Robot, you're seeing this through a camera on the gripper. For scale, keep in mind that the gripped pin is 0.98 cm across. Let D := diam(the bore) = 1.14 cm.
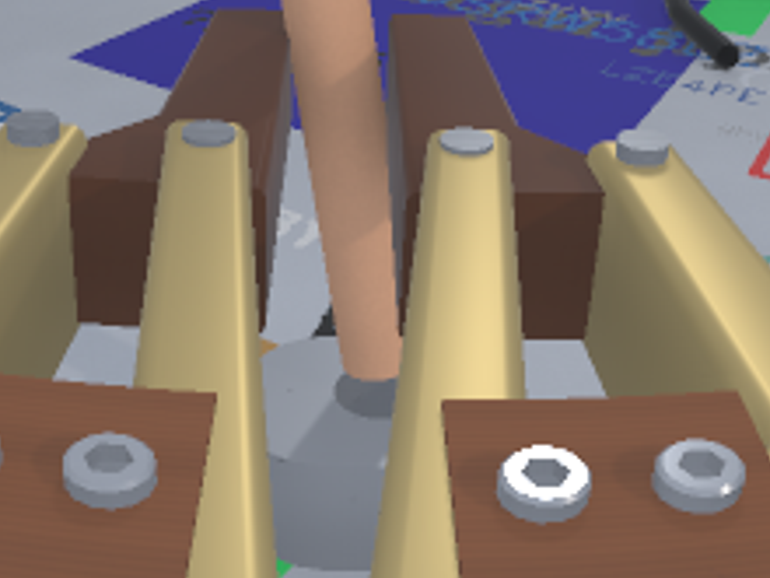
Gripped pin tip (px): (381, 359)
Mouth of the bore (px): (379, 390)
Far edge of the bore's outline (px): (380, 363)
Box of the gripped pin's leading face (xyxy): [342, 340, 420, 380]
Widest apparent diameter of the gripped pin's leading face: 79 px
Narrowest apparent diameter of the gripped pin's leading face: 38 px
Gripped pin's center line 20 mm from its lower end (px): (358, 216)
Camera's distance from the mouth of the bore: 15.0 cm
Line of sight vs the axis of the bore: 51.4 deg
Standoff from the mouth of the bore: 3.8 mm
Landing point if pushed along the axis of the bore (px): (381, 383)
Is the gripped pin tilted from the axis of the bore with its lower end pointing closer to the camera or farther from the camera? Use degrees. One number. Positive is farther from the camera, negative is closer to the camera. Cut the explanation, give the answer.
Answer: -6.6
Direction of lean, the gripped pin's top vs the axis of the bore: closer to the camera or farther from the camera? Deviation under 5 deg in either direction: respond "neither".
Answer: Farther
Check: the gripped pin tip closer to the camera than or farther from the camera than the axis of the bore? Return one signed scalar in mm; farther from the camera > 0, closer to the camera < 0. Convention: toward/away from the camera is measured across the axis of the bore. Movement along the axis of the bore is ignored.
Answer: 1.5
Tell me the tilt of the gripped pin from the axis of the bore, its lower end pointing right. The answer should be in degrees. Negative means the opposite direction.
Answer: 8.6
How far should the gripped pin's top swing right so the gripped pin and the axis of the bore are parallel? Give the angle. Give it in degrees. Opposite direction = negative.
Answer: 8.6
